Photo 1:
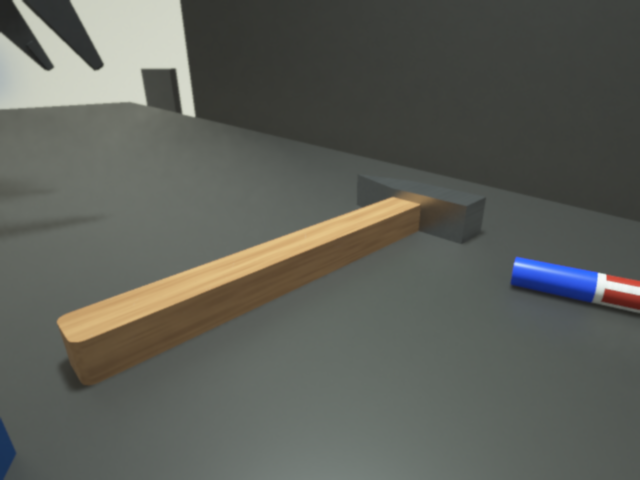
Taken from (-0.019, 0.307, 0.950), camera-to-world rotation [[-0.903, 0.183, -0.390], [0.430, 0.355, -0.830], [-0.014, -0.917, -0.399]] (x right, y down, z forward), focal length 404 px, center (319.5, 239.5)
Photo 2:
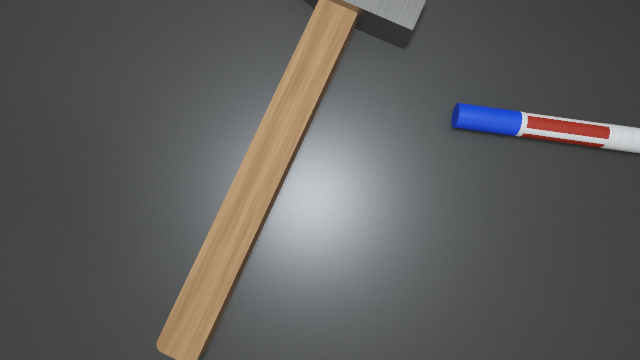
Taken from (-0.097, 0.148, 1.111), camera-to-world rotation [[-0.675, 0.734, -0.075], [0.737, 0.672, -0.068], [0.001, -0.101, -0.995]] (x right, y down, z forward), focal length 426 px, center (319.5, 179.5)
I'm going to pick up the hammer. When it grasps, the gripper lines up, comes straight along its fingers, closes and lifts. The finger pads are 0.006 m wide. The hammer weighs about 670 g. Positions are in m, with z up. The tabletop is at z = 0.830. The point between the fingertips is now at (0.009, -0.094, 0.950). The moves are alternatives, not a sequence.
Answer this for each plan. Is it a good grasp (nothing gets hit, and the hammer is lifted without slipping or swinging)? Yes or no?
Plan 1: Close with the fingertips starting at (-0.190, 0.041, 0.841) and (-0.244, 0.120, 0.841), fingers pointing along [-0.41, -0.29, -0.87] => Yes
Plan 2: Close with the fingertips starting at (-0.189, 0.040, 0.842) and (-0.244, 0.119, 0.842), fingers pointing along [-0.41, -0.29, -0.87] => Yes
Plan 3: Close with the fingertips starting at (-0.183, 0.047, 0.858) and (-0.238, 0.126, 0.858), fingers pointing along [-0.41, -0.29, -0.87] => No
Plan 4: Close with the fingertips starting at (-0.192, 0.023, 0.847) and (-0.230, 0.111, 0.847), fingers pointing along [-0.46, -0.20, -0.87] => Yes
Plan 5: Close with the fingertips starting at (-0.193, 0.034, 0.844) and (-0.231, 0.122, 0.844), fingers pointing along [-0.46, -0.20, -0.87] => Yes
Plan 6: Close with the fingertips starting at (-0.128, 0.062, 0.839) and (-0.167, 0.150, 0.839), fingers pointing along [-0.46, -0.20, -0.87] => No
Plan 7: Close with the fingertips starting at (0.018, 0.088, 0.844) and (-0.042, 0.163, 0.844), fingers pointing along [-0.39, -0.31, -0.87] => No
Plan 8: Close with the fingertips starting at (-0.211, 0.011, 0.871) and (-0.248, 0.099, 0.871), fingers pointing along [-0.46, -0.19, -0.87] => No
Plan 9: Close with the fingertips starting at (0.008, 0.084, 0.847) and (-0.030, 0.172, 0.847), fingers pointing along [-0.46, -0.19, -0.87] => No
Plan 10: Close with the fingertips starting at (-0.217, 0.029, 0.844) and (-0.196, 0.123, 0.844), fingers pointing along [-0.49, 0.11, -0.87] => No
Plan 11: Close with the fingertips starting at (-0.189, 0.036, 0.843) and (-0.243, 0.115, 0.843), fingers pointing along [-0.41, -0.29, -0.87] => Yes
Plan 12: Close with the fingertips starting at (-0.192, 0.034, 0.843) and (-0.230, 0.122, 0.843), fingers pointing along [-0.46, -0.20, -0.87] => Yes
